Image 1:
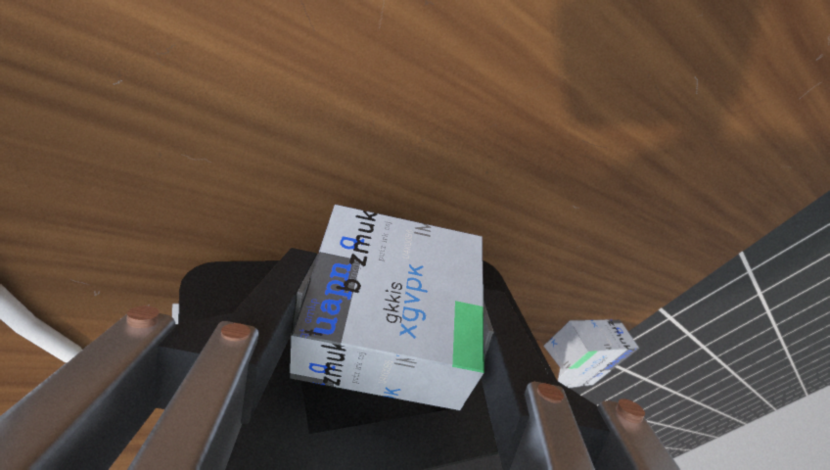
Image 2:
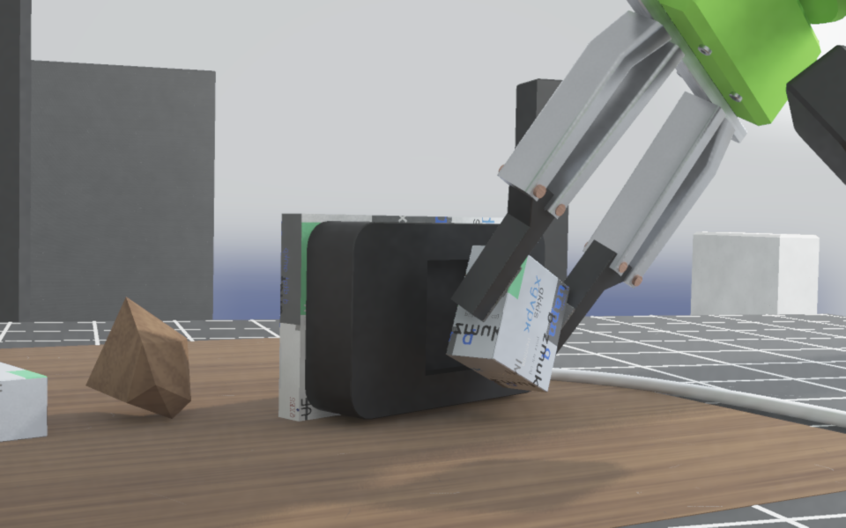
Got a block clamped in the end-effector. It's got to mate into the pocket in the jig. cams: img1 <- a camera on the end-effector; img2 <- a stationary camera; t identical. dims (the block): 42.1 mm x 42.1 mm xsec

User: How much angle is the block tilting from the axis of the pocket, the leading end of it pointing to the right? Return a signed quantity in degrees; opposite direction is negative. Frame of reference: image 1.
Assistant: 6
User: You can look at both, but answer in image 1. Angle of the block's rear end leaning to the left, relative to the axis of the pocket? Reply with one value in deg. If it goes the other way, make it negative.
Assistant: 6
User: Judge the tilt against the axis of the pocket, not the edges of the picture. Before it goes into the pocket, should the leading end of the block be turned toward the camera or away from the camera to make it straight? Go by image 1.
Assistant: toward
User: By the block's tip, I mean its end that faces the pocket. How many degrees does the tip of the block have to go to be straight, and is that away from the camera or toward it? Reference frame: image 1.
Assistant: 5°, toward the camera
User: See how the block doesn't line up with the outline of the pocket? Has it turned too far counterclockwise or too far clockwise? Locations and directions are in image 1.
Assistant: clockwise
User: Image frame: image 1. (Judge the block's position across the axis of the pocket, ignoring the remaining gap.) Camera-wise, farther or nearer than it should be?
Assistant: Farther
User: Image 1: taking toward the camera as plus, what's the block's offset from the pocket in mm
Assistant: -0.8 mm
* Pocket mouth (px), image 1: (371, 347)
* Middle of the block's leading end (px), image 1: (387, 322)
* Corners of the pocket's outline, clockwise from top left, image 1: (287, 292), (416, 286), (461, 407), (309, 434)
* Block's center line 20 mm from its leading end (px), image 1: (400, 278)
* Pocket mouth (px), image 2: (464, 315)
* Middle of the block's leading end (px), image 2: (487, 318)
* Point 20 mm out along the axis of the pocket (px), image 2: (504, 319)
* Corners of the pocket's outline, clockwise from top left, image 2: (427, 260), (501, 258), (498, 365), (425, 375)
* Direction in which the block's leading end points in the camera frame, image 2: [-0.81, -0.03, 0.58]
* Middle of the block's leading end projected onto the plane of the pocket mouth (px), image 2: (462, 315)
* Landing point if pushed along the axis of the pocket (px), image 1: (375, 347)
